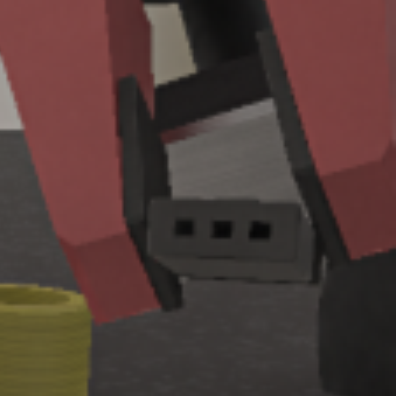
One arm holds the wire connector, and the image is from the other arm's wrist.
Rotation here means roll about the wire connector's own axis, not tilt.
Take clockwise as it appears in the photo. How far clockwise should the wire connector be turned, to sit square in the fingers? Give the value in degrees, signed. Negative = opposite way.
-20.3

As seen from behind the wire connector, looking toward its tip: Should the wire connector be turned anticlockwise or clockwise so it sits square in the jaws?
Clockwise

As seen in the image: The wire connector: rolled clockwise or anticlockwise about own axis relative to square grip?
Clockwise

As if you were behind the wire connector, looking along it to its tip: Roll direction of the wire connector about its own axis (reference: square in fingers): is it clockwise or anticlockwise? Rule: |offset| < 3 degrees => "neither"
Anticlockwise
